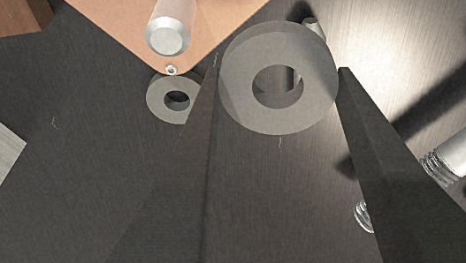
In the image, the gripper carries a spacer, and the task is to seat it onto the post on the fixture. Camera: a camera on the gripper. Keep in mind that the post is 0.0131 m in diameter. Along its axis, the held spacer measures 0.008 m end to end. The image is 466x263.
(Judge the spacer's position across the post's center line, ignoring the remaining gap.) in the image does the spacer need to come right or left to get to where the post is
left

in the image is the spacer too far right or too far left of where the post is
too far right

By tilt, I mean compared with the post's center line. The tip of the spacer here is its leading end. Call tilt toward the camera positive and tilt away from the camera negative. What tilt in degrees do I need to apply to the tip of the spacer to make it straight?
+4°

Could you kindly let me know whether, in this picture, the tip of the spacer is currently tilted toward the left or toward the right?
The tip is tilted toward the right.

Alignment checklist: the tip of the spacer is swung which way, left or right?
right

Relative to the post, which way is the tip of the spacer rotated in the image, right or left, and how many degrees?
Right, 3 degrees

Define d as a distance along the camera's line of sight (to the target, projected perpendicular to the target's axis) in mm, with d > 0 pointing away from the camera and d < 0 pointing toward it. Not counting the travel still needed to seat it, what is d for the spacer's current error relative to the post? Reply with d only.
4.1
